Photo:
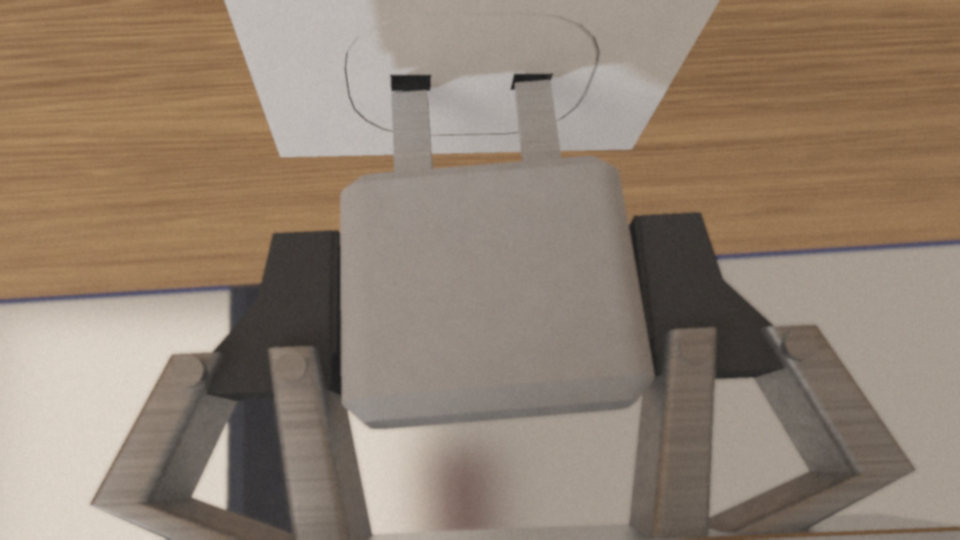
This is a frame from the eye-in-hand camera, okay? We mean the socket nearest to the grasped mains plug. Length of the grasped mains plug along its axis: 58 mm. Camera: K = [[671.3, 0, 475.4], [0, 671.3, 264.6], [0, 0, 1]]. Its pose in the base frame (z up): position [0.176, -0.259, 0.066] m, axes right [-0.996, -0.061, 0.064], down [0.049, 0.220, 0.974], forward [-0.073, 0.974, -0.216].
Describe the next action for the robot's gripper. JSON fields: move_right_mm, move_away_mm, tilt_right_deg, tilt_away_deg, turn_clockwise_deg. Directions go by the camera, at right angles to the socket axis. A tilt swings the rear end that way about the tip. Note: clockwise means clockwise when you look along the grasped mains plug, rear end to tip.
{"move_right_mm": 0.2, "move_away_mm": 0.3, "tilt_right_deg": 0, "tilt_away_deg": 0, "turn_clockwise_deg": 7}
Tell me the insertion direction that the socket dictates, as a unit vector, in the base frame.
[0.01, 0.14, -0.99]
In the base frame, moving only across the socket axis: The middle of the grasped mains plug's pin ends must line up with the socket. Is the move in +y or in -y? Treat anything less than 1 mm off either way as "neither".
neither
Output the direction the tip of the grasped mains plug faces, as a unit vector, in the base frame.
[0.01, 0.14, -0.99]
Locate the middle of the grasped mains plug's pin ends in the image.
[471, 91]
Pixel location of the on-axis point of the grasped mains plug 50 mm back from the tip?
[495, 365]
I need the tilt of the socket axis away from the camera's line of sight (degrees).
54 deg
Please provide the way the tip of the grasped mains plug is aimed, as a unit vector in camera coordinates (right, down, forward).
[-0.08, -0.93, 0.35]
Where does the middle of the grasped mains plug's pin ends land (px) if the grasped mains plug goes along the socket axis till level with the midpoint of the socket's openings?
[470, 81]
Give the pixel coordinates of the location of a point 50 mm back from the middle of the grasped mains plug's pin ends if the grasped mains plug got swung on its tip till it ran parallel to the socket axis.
[495, 365]
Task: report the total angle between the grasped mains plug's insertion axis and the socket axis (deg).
0 deg
